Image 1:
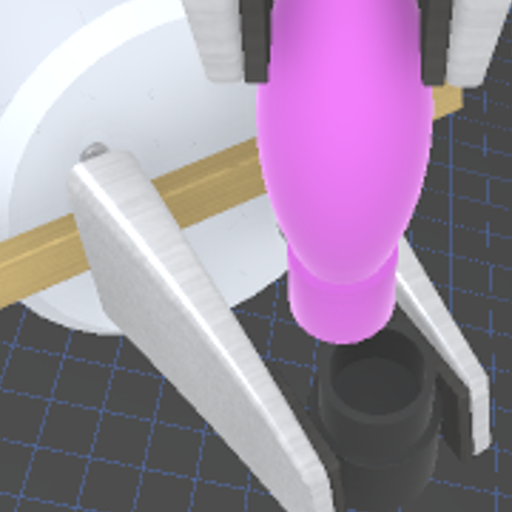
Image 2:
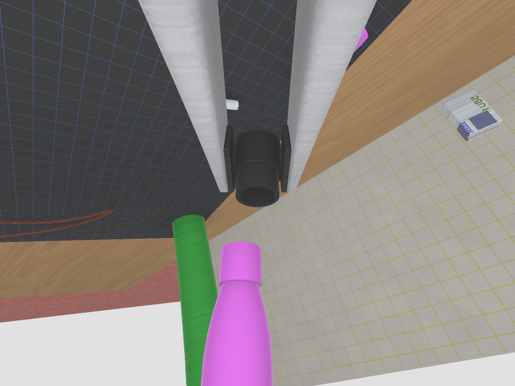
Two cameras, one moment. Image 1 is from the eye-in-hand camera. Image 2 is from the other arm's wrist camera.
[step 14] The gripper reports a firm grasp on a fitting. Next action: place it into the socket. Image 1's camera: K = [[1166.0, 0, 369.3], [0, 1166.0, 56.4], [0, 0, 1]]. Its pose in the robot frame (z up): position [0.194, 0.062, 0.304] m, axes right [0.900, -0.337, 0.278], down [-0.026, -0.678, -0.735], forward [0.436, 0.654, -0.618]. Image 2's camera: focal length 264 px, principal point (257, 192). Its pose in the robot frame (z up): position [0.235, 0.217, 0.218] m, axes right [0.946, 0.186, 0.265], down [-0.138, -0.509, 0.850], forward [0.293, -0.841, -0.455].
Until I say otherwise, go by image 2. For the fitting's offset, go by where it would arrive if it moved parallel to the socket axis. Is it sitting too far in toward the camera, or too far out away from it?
Too far in toward the camera
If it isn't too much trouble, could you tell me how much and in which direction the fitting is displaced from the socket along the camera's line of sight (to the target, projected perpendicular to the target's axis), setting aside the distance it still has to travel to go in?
0.8 mm toward the camera
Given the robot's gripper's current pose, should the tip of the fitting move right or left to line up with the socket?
Right
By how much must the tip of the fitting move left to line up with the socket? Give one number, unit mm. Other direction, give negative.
-5.1
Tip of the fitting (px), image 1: (342, 299)
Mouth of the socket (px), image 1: (377, 369)
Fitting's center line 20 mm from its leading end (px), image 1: (343, 198)
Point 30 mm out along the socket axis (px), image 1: (384, 239)
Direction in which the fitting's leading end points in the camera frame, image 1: [-0.02, 0.70, 0.71]
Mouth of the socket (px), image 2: (257, 196)
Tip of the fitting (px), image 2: (241, 248)
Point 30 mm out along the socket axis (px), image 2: (257, 282)
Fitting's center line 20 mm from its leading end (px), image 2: (239, 317)
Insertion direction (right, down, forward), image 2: [0.00, -0.86, 0.52]
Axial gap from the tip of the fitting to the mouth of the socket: 19.8 mm
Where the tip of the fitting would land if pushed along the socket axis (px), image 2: (243, 195)
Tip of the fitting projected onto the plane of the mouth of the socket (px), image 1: (341, 380)
